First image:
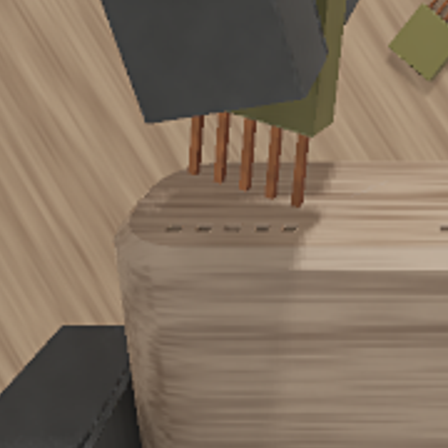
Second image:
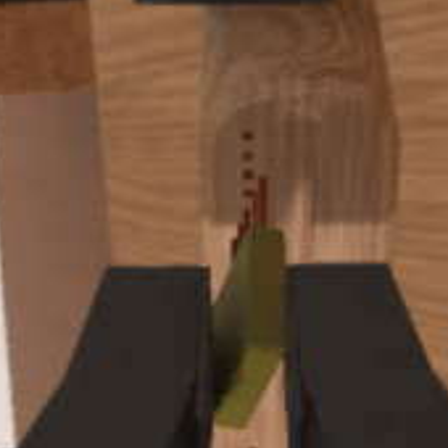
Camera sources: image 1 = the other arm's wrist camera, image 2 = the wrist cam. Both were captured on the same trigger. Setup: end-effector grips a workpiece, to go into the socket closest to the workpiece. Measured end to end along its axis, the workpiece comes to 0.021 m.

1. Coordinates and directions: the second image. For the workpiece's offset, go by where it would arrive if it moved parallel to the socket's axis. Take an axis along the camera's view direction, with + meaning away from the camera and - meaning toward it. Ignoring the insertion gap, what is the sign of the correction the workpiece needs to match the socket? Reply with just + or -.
-

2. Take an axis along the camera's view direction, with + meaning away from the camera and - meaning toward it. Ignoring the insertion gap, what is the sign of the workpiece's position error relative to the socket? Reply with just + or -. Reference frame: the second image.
+

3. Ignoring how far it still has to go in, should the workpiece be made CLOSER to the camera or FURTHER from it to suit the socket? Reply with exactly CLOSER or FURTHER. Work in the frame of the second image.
CLOSER

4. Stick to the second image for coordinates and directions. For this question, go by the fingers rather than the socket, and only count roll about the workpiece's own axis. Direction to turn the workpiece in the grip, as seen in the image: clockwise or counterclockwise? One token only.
counterclockwise

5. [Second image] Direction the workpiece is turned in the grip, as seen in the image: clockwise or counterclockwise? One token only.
clockwise

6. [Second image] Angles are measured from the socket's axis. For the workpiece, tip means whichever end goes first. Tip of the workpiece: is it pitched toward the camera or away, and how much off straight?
Toward, 10°

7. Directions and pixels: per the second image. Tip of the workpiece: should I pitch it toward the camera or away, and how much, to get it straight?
Away, 10°

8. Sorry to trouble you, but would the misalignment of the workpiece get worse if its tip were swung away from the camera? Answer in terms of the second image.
No

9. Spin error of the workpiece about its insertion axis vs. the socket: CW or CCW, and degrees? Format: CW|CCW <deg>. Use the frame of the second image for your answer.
CW 17
